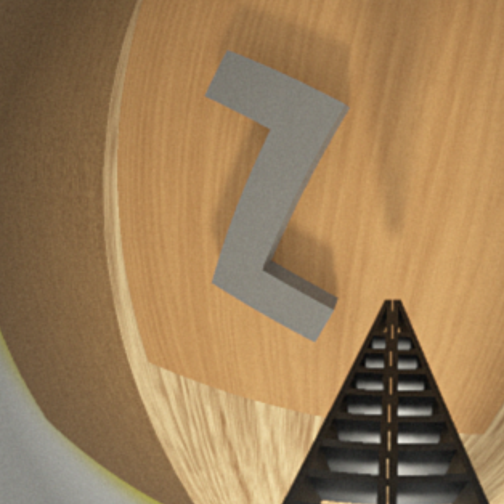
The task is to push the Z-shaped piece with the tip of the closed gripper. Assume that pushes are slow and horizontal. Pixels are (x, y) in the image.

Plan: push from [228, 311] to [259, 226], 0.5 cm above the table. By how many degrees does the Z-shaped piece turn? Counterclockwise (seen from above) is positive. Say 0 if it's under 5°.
0
